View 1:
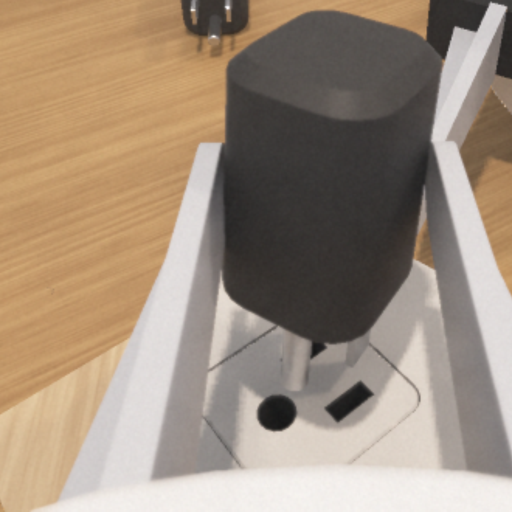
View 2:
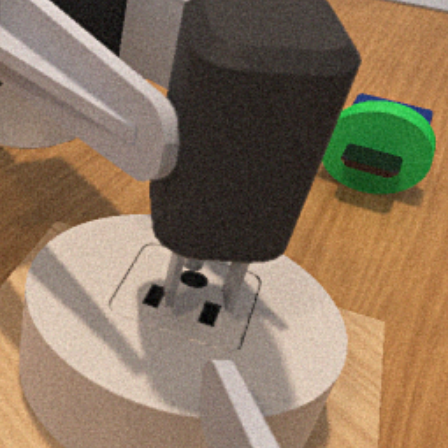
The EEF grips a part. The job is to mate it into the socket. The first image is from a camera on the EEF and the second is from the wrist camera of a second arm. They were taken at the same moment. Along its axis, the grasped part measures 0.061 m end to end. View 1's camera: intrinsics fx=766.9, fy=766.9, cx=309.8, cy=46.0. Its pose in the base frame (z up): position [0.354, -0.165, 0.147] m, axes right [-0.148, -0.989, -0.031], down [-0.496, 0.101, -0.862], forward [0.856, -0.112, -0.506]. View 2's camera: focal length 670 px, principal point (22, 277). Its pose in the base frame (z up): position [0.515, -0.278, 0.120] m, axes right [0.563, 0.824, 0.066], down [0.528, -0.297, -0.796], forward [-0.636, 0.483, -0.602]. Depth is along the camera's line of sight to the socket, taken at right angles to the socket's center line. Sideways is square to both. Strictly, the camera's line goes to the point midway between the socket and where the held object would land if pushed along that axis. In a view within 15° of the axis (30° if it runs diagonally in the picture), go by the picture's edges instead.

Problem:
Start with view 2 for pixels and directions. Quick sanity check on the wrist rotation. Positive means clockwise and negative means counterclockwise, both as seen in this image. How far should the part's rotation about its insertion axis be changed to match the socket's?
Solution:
20.8°
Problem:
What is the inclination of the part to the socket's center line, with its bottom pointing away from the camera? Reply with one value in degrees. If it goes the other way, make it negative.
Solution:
7.7
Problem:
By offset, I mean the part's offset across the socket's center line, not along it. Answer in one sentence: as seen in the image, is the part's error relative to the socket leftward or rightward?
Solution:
Its error is rightward.
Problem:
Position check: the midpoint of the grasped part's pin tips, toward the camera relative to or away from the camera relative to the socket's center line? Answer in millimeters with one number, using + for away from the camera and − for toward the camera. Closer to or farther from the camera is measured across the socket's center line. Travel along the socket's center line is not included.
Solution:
-3.2
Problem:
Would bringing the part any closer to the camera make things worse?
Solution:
Yes
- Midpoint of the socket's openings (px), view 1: (303, 393)
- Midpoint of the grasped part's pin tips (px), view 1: (311, 359)
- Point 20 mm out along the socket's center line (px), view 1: (299, 315)
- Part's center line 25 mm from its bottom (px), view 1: (321, 245)
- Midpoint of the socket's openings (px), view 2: (187, 292)
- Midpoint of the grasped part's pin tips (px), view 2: (194, 283)
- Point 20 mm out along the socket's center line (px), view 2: (207, 219)
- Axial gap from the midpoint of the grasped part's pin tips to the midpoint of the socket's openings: 5.2 mm
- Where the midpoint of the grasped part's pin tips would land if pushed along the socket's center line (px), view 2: (189, 301)
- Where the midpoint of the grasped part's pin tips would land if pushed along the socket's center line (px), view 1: (312, 378)
